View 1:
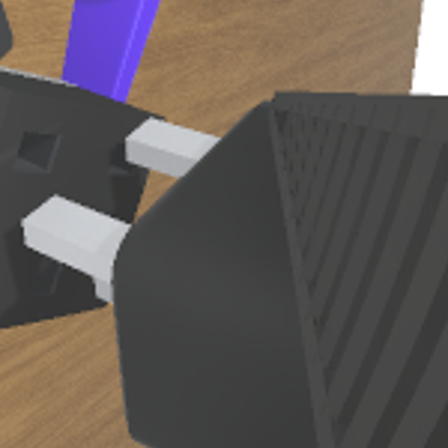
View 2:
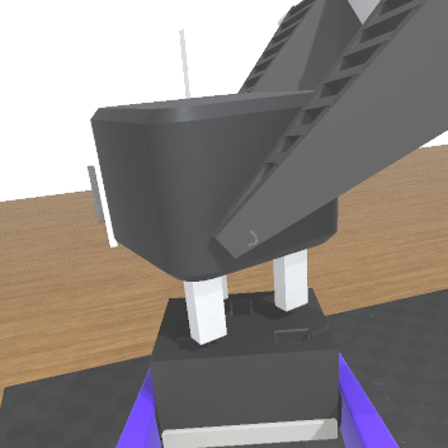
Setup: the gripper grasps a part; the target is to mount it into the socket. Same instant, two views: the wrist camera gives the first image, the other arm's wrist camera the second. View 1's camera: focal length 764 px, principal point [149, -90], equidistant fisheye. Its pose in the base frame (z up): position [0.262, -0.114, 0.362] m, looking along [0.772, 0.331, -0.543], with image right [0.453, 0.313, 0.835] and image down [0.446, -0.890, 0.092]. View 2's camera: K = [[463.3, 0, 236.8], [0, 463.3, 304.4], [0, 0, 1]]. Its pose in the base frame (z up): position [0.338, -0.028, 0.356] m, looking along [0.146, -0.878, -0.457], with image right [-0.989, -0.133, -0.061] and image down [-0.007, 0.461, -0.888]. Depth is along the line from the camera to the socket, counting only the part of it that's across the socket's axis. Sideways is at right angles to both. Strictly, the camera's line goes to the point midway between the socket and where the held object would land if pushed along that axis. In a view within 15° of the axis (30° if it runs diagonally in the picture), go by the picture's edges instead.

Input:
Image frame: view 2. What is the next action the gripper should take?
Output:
Swing the part's rear end 2.4 deg to the far side, pivoting on its leading end. Turn it 32.5 deg clockwise, as seen from its rear end. Shift the part 0.27 cm right. Then guide it straight in.
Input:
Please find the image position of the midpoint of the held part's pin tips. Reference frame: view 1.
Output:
[95, 229]
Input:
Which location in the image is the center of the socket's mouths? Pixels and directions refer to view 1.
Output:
[66, 218]
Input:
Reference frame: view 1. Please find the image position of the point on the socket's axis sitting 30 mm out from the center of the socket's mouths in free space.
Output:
[257, 302]
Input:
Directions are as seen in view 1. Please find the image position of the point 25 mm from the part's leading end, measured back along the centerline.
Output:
[256, 290]
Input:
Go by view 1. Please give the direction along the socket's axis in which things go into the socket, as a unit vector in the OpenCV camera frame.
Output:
[-0.82, -0.15, 0.54]
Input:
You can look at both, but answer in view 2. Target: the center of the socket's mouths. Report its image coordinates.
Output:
[241, 320]
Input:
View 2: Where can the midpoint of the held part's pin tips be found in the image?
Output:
[229, 306]
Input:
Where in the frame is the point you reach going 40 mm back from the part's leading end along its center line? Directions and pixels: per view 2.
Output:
[212, 125]
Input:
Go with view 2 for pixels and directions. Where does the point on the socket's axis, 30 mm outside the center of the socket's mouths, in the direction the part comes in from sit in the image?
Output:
[231, 192]
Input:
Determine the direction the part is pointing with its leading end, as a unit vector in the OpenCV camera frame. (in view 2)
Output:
[0.08, 0.90, 0.44]
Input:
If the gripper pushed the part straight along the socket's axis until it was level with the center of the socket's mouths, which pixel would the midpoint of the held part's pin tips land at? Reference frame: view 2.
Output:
[230, 320]
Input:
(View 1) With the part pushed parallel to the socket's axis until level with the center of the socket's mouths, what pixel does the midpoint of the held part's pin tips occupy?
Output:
[76, 220]
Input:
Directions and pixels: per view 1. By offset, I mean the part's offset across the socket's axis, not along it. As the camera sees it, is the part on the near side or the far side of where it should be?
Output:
the far side
